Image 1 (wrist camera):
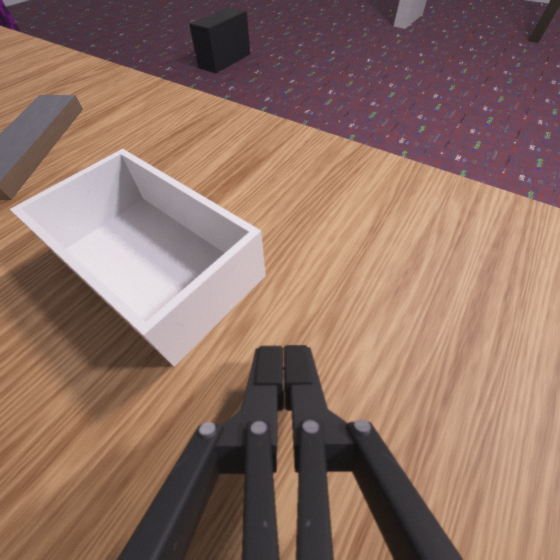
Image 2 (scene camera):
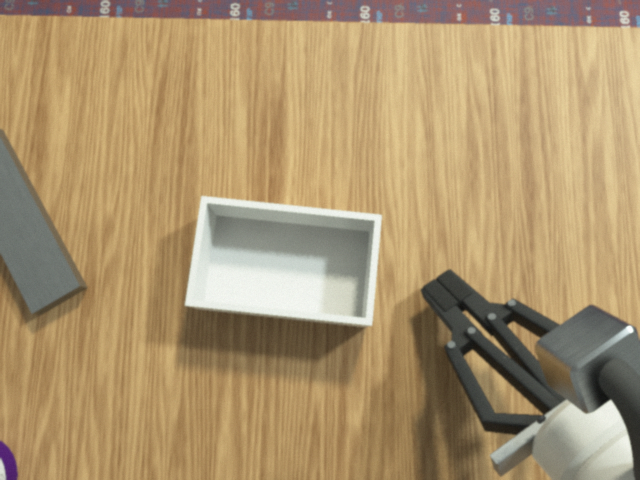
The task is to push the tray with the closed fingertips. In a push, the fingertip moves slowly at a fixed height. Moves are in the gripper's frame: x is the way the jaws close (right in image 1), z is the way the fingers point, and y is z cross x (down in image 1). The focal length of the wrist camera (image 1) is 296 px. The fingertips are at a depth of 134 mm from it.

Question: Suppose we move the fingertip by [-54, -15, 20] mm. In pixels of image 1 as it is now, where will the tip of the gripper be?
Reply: [175, 311]

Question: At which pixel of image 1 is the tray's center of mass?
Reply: [148, 249]

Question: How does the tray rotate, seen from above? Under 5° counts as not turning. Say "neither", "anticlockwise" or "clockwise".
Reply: clockwise
